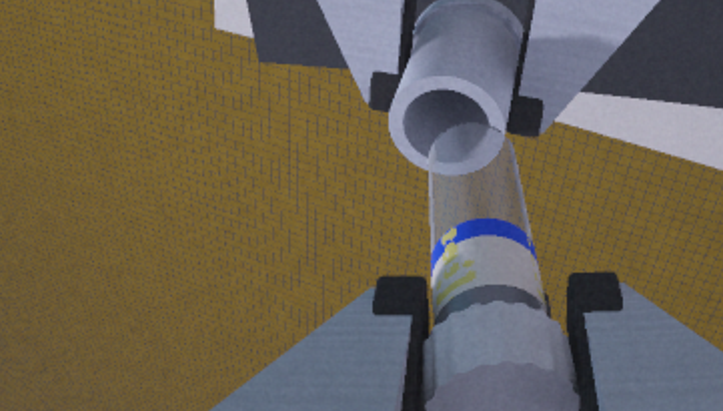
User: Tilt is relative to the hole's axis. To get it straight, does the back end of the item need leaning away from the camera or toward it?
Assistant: Away from the camera
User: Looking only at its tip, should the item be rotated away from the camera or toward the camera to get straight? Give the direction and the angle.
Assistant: Toward the camera, 7°
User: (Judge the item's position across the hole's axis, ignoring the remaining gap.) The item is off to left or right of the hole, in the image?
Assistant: Right
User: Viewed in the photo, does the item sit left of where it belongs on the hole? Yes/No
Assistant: No
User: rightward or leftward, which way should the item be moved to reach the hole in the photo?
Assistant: leftward
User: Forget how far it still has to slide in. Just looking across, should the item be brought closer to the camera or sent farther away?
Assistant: farther away
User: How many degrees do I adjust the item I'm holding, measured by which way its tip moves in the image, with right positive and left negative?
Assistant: 9°
